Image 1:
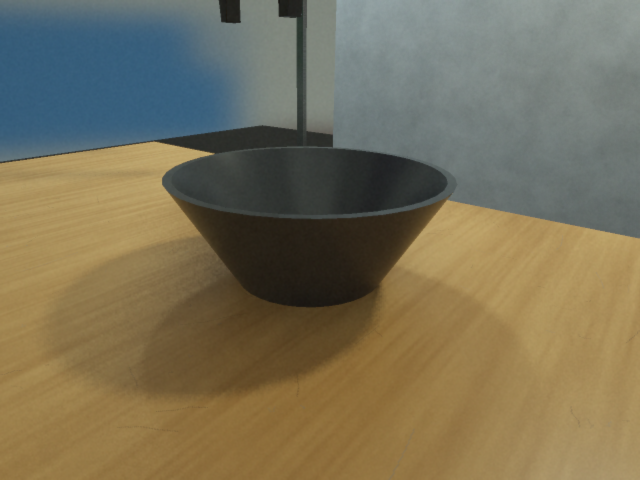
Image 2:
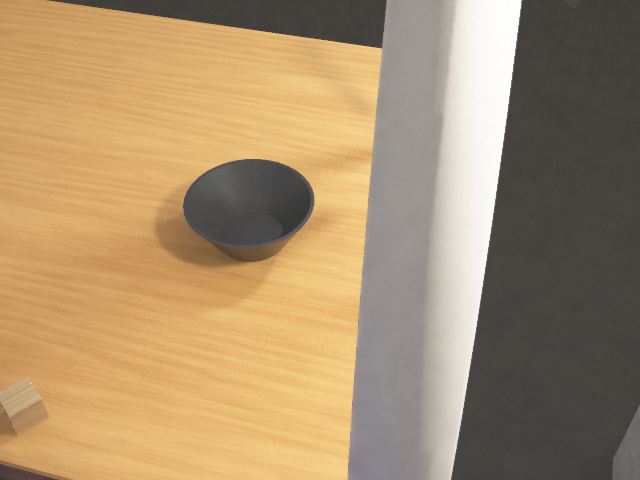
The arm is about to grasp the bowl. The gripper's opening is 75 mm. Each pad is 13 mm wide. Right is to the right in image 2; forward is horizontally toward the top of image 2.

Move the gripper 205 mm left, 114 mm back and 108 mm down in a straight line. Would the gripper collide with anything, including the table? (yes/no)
yes
